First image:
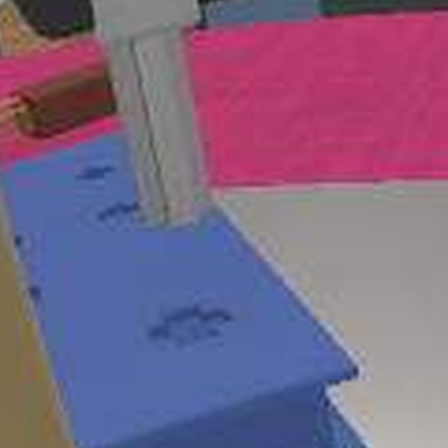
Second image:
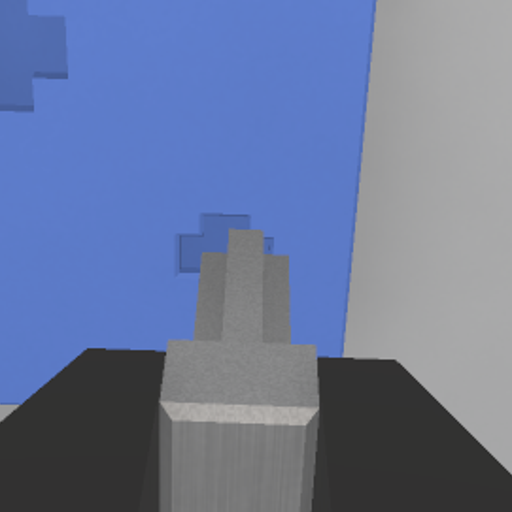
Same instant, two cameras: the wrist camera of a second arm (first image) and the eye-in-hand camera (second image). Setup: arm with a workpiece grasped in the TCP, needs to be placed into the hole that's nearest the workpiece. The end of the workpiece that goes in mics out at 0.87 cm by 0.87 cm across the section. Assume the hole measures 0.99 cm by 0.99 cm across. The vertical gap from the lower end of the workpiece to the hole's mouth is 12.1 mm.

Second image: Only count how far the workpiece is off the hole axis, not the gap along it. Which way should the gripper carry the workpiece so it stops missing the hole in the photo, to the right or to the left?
It should carry it to the left.

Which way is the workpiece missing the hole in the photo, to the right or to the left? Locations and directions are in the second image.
It's missing it to the right.

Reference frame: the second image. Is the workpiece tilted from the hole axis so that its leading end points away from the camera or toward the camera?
away

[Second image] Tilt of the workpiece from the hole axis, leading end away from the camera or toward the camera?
away

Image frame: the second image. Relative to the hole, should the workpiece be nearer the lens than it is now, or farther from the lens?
Farther

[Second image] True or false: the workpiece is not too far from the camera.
True

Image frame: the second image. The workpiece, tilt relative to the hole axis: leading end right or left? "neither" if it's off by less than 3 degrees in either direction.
neither
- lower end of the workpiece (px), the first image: (178, 217)
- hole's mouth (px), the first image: (189, 323)
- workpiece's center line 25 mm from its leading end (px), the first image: (139, 26)
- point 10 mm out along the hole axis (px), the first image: (173, 252)
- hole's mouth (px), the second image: (223, 258)
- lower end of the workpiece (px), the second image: (244, 267)
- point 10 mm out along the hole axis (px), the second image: (220, 304)
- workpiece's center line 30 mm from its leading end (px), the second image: (238, 434)
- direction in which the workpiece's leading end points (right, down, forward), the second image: [0.03, -0.56, 0.83]
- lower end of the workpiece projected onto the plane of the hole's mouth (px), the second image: (247, 212)
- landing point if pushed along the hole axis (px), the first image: (195, 301)

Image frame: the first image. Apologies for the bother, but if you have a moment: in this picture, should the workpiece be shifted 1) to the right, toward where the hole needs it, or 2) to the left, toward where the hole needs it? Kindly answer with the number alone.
2
